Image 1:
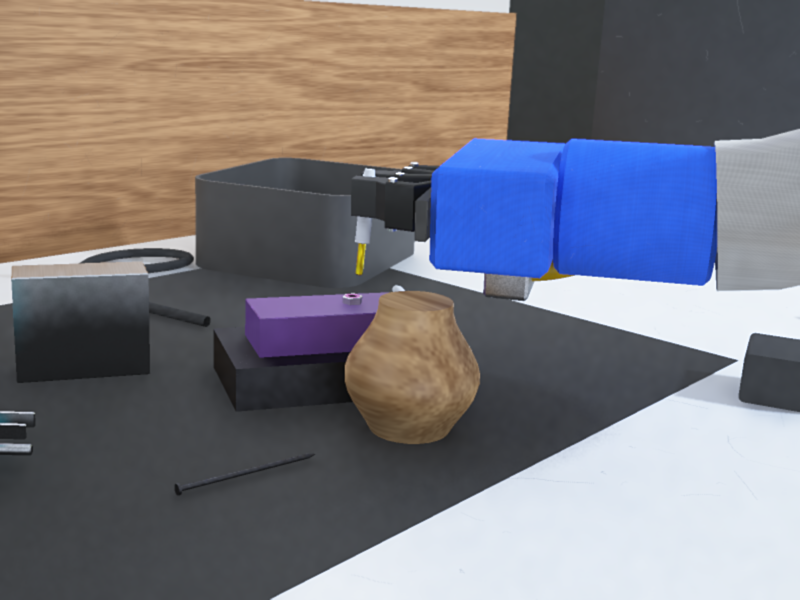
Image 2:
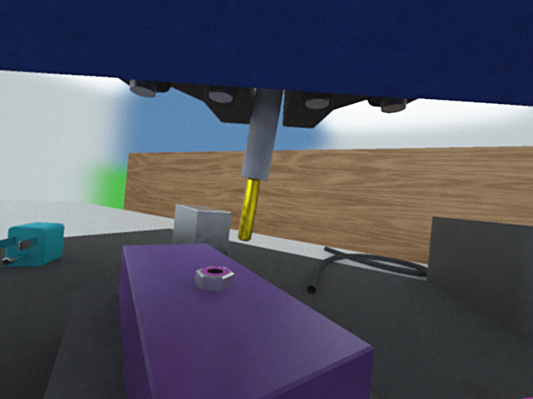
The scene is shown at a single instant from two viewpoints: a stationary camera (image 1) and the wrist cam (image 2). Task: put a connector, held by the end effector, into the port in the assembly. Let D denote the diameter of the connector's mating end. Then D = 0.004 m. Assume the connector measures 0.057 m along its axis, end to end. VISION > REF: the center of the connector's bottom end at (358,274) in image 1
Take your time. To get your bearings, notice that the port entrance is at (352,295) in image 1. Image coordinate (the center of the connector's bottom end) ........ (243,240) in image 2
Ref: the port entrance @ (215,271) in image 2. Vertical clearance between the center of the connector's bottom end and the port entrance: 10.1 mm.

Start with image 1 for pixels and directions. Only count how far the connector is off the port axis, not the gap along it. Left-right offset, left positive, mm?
-3.0 mm

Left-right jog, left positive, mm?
3.0 mm

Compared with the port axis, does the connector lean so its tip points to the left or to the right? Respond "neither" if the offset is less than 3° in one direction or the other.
Left

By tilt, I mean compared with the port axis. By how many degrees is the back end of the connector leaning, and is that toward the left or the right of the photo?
4°, toward the right.

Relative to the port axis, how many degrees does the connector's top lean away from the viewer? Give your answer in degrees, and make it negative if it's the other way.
4

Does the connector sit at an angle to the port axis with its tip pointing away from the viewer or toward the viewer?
Toward

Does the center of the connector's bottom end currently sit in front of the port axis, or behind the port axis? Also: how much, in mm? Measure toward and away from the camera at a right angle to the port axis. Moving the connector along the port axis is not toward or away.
Behind, 7.0 mm

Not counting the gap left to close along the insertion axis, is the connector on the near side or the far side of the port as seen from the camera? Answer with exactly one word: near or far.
far
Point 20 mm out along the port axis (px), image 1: (353,259)
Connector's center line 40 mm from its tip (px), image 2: (267,101)
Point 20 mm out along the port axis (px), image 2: (221,203)
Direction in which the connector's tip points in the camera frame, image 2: [-0.17, 0.98, 0.04]
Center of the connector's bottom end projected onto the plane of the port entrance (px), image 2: (240,274)
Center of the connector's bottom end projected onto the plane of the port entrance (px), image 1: (358,292)
